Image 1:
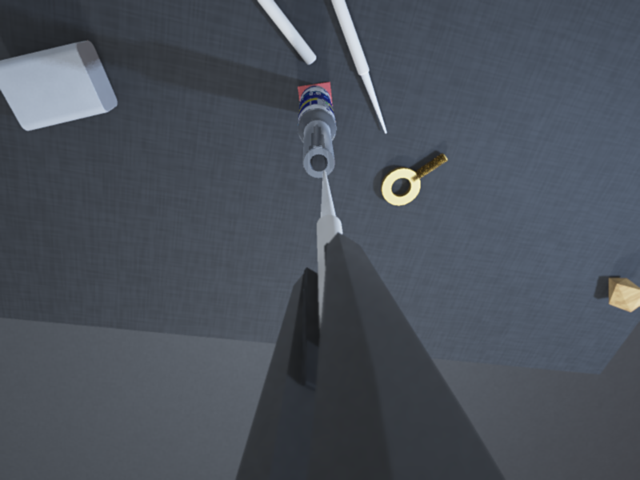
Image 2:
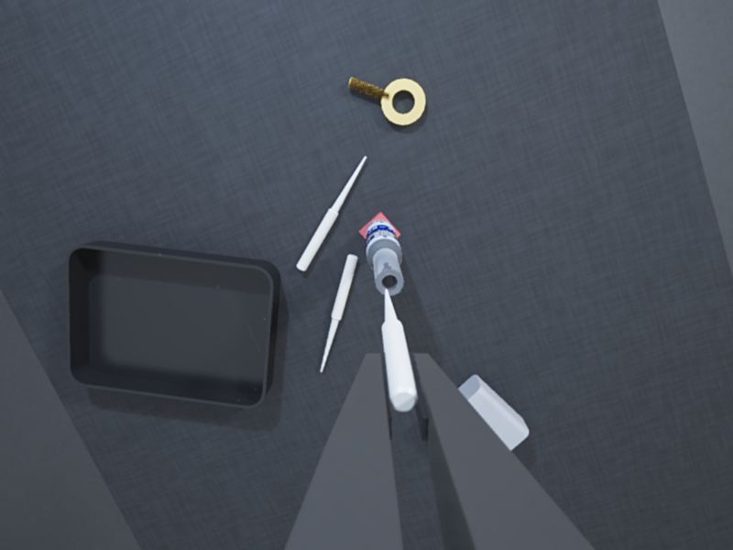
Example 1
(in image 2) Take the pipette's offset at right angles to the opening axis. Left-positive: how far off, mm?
2 mm
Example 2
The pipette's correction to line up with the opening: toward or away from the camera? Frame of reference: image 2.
Away
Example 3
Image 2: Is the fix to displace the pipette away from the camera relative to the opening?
Yes
